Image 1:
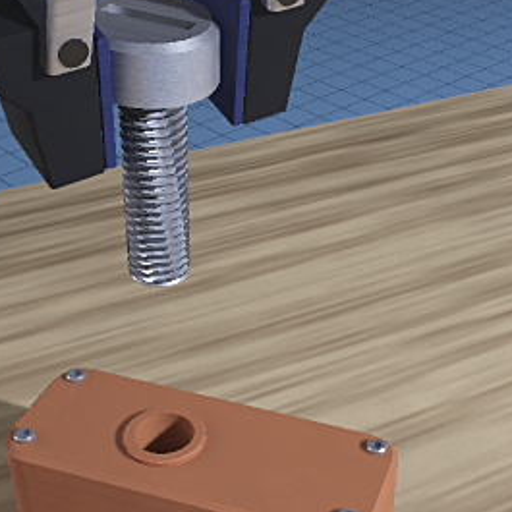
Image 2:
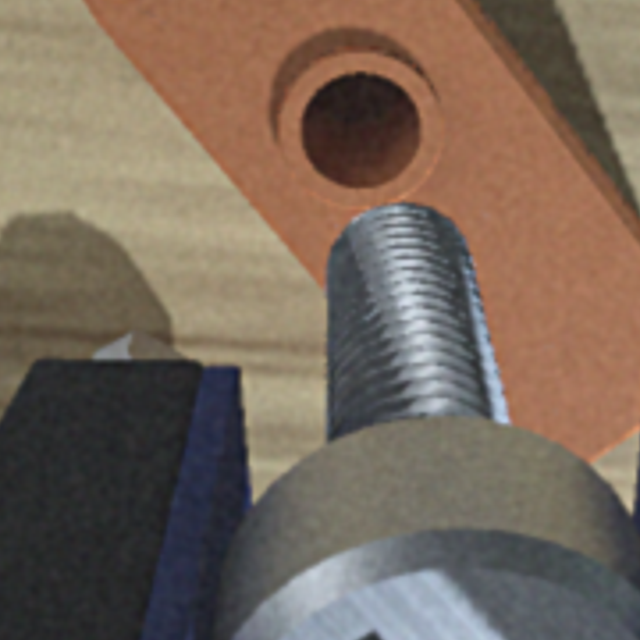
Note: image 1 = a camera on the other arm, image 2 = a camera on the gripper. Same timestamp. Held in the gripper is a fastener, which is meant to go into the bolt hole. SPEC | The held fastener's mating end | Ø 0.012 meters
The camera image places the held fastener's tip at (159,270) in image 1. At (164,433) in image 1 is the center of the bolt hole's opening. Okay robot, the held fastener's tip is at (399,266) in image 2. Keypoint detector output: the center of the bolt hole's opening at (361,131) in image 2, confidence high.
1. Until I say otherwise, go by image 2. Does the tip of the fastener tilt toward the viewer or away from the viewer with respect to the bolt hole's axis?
toward
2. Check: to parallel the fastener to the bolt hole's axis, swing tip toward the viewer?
no
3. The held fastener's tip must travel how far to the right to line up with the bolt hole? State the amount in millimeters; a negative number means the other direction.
-2
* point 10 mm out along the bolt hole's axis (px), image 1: (161,398)
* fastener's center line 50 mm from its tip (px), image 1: (148,23)
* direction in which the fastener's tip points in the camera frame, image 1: [-0.09, 0.75, 0.65]
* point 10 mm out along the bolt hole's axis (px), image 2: (363,156)
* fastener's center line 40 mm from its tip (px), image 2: (434,593)
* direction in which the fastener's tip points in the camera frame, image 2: [-0.09, -0.35, 0.93]
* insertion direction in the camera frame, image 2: [-0.09, -0.27, 0.96]
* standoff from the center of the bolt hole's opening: 42 mm
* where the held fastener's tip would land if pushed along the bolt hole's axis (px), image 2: (381,130)
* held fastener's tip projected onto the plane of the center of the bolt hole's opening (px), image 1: (173,429)
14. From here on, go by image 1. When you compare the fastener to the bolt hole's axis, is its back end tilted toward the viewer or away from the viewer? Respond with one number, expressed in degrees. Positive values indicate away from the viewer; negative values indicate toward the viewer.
-5
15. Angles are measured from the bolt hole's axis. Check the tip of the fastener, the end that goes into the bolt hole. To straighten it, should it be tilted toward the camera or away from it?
Toward the camera
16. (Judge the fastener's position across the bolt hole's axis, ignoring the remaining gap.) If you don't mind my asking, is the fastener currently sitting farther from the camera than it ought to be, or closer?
farther
